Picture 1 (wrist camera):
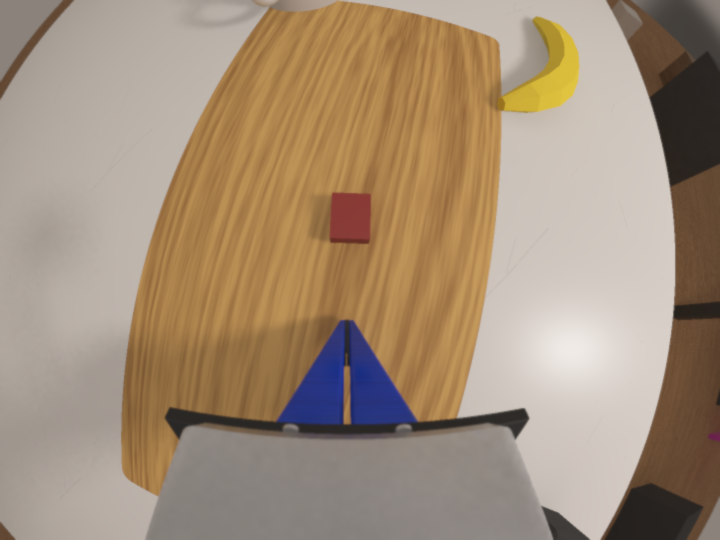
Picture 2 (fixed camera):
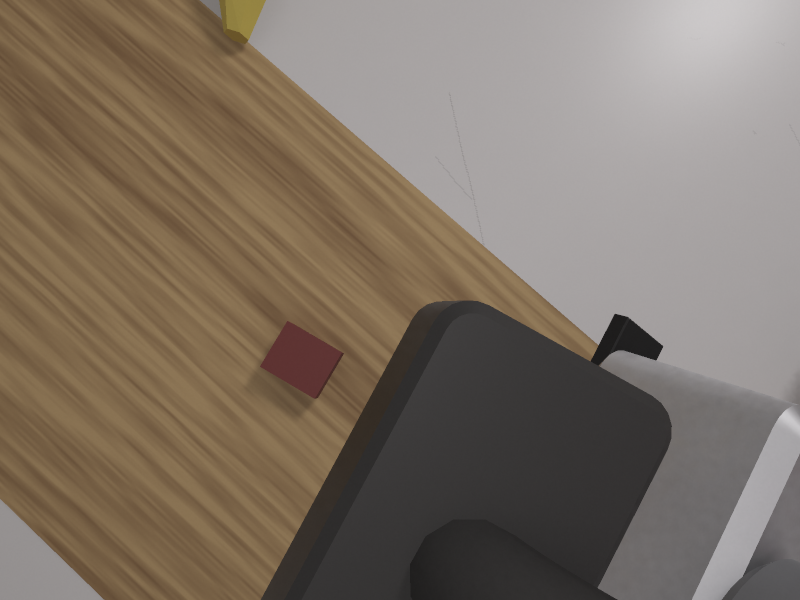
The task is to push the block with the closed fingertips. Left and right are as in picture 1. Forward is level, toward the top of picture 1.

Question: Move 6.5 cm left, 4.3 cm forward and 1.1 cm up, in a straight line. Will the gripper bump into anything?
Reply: No.

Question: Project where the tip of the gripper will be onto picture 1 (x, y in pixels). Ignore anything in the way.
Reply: (223, 237)

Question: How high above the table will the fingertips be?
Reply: 1.7 cm

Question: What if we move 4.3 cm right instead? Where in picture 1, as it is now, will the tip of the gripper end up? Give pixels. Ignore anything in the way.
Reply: (428, 323)

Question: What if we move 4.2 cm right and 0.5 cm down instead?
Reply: (424, 322)

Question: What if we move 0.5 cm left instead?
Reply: (337, 324)
